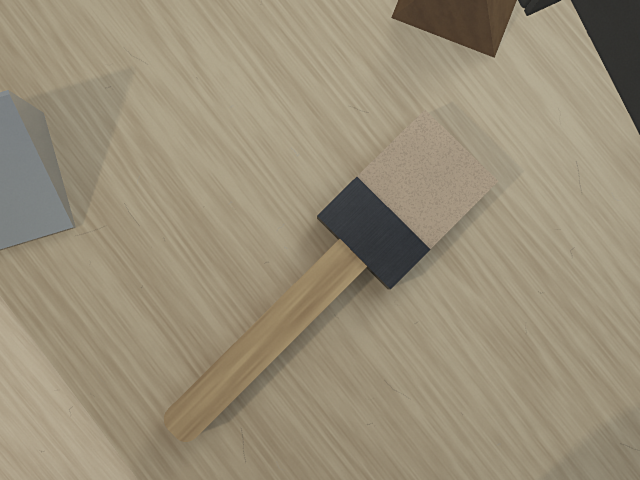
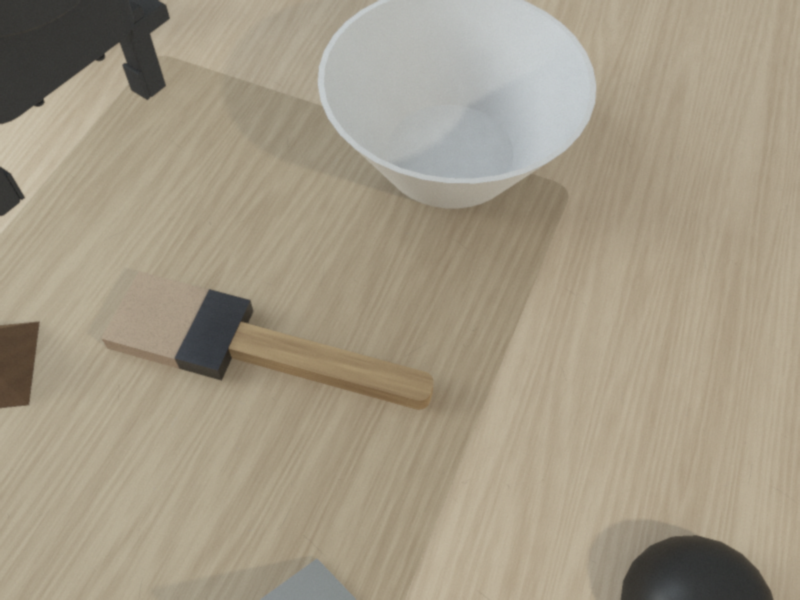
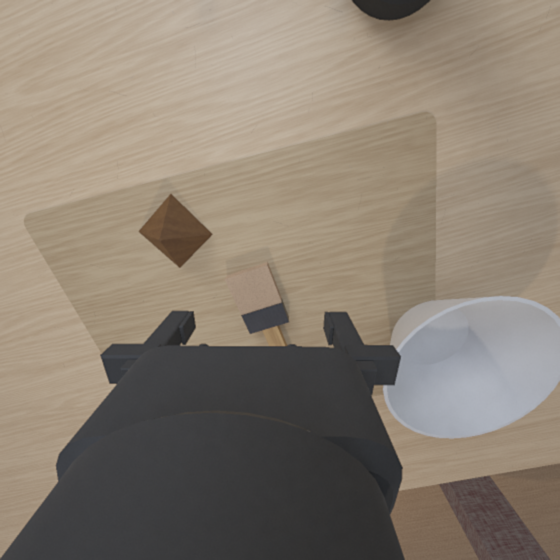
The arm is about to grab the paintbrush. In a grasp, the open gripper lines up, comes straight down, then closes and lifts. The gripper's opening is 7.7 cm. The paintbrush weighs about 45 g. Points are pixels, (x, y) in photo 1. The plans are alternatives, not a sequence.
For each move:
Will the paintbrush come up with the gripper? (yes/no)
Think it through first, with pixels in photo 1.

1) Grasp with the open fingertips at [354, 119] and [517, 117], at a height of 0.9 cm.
Way in: clear.
The fingers overlap it by 0.3 cm from their tips.
They meet a corner or a slope.
That's too steep for friction to hold.
Answer: no

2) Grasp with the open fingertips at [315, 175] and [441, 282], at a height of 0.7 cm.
Way in: clear.
The fingers overlap it by 0.6 cm from their tips.
Width at the pads: 4.8 cm
Once gripped, the pads press on it about 5° from head-on.
Weight: about 45 g
Center of mass: [349, 256], 1.9 cm horizontally from the middle of where it's gripped
The pads can hold that.
Answer: yes

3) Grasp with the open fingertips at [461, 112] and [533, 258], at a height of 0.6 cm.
Way in: clear.
The fingers overlap it by 0.6 cm from their tips.
They meet a corner or a slope.
That's too steep for friction to hold.
Answer: no

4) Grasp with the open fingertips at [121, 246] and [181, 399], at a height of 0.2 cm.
Way in: a finger hits the paintbrush at [189, 401].
Answer: no

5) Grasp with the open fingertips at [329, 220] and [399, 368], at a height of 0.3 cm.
Way in: a finger hits the paintbrush at [316, 215].
Answer: no

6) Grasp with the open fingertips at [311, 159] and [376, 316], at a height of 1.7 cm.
Way in: clear.
Between the pads: nothing. They close 0.4 cm short of it.
Answer: no
